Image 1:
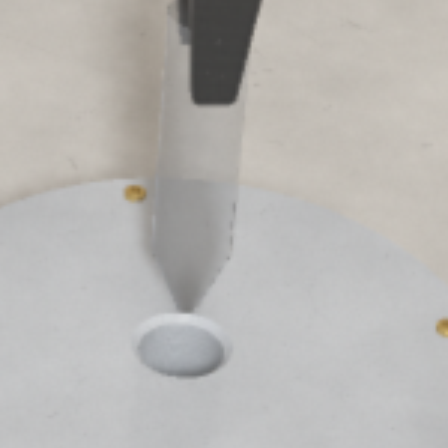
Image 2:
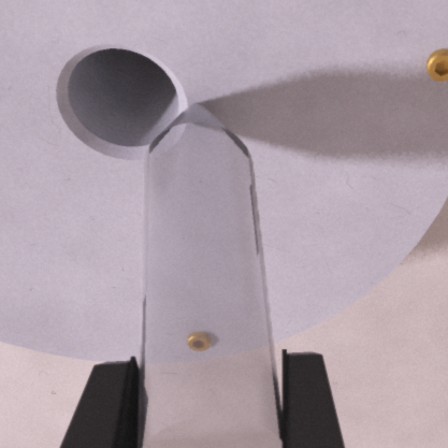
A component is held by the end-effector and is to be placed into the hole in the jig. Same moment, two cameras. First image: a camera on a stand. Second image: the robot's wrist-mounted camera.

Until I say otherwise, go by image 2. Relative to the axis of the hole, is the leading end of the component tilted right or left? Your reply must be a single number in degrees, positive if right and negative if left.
-5

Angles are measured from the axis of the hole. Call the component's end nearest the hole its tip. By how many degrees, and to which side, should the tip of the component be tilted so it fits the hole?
5° to the right

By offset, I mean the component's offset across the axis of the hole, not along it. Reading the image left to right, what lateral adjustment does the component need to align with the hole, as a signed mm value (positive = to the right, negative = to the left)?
-14 mm

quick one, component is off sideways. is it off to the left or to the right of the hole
to the right
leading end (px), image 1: (186, 308)
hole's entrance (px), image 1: (181, 344)
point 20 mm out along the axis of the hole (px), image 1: (187, 281)
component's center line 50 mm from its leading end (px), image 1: (200, 135)
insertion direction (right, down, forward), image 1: [0.01, 0.78, 0.62]
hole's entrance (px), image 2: (122, 105)
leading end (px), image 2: (196, 115)
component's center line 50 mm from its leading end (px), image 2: (204, 291)
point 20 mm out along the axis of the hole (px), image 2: (109, 167)
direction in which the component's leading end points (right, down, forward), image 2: [-0.13, -0.77, 0.63]
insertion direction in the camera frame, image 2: [-0.04, -0.77, 0.63]
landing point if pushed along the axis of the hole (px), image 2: (196, 114)
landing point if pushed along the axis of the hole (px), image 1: (186, 309)

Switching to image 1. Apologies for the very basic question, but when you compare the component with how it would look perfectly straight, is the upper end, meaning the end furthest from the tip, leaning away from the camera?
Yes
